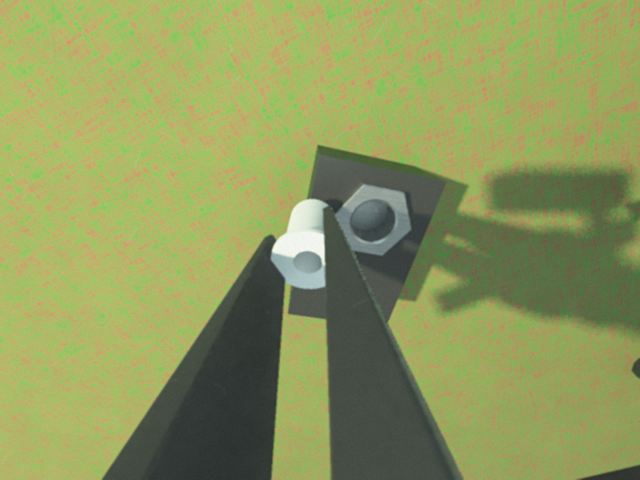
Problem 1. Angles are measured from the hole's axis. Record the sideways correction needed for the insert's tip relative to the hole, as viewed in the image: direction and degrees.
Left, 7°
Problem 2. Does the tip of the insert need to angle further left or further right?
Further left
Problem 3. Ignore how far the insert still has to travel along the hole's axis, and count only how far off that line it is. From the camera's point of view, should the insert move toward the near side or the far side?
Toward the far side.
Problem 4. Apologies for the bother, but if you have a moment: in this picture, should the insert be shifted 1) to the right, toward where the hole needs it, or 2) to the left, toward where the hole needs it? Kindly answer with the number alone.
1
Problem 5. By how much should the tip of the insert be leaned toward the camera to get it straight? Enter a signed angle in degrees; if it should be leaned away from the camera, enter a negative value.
-8°
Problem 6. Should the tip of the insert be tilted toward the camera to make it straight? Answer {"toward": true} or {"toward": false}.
{"toward": false}
